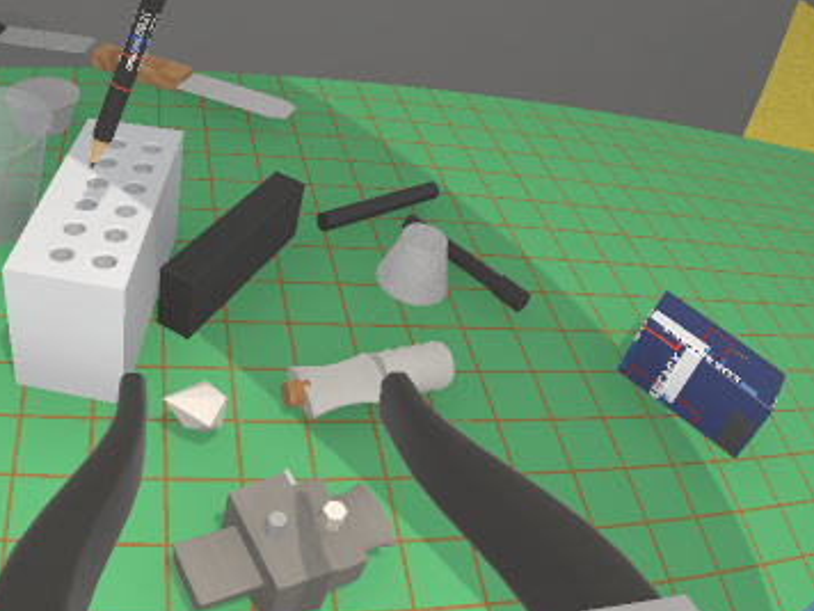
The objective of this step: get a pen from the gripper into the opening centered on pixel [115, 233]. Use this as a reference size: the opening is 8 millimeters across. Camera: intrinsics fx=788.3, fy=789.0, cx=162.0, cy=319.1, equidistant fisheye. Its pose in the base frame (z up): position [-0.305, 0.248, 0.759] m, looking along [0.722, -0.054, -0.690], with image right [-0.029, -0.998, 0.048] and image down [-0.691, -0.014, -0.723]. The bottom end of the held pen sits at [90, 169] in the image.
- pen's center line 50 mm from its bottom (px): [137, 41]
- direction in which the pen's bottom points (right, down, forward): [-0.34, 0.69, 0.63]
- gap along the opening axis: 25.6 mm
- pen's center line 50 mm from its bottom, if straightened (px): [90, 35]
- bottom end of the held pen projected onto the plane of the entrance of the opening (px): [91, 228]
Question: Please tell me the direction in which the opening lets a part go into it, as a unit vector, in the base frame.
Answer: [0.00, 0.00, -1.00]
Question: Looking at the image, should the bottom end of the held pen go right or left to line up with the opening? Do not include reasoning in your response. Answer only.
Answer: right
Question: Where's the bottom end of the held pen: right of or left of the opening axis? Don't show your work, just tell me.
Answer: left
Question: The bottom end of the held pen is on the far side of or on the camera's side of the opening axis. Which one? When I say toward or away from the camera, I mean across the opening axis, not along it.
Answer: far side
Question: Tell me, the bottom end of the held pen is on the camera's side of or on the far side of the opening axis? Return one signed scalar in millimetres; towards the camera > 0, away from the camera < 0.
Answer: -3.4
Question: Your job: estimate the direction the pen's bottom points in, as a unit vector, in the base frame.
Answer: [-0.01, 0.29, -0.96]
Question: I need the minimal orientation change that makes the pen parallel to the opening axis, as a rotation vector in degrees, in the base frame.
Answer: [-17, -1, 0]
